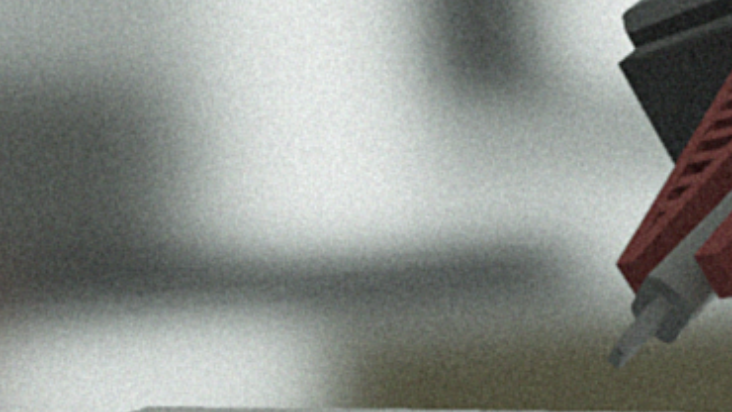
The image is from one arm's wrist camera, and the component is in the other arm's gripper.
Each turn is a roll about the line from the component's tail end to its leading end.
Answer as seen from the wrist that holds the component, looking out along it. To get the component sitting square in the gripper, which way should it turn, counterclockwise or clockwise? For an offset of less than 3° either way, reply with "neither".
counterclockwise
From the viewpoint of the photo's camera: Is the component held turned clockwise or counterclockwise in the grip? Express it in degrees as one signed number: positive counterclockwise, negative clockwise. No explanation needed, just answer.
32
